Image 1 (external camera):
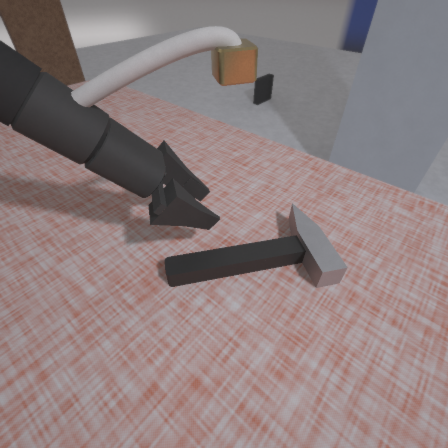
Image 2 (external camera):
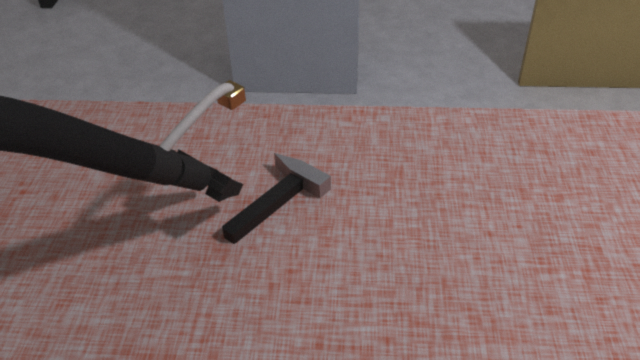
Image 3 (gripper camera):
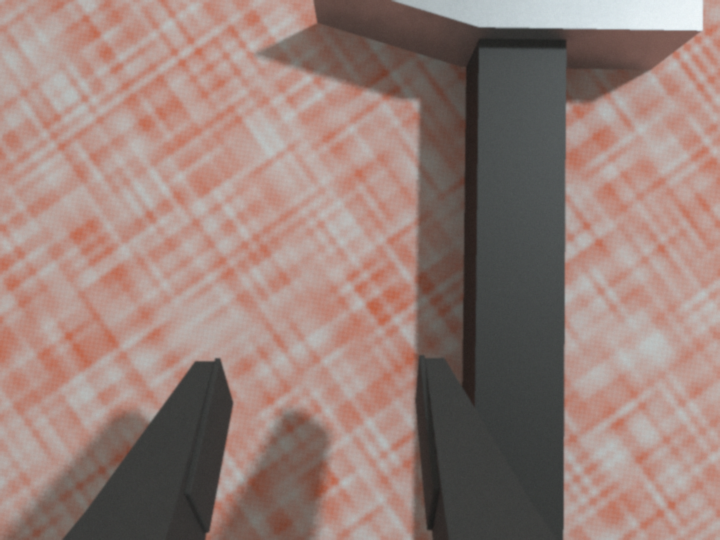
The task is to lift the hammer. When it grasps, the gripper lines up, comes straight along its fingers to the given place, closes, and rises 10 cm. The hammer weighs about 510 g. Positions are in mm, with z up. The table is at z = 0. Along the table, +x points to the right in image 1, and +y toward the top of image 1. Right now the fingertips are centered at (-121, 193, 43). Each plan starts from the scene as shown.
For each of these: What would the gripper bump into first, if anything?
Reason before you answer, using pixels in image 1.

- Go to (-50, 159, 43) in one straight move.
Path of the gripper's tip: (209, 208) to (278, 230)
Height above the table: 43 mm to 43 mm
Nothing is in the way.
Answer: Nothing

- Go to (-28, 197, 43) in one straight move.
Path of the gripper's tip: (209, 208) to (292, 206)
Height above the table: 43 mm to 43 mm
Nothing is in the way.
Answer: Nothing

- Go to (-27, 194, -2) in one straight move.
Path of the gripper's tip: (209, 208) to (287, 235)
Height above the table: 43 mm to -2 mm
After 52 mm, a finger hits the hammer at (248, 243).
Answer: The hammer
